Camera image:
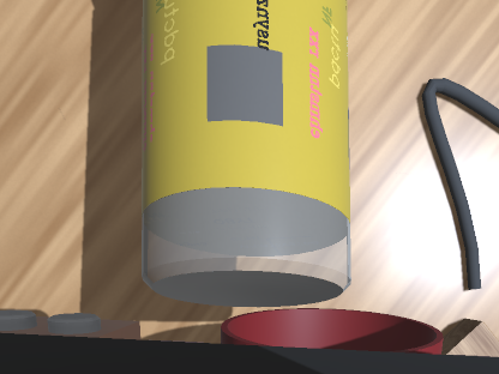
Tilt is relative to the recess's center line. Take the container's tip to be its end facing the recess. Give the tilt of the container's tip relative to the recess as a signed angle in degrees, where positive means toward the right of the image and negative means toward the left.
+2°
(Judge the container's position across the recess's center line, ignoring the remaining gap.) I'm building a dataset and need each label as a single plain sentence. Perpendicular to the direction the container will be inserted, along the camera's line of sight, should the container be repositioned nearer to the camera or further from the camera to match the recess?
It should be repositioned nearer to the camera.
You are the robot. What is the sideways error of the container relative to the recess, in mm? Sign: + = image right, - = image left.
-20 mm
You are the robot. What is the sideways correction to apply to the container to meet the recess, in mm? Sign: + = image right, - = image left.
+20 mm
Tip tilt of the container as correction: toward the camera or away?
As correction, the tip should be tilted 18° away from the camera.
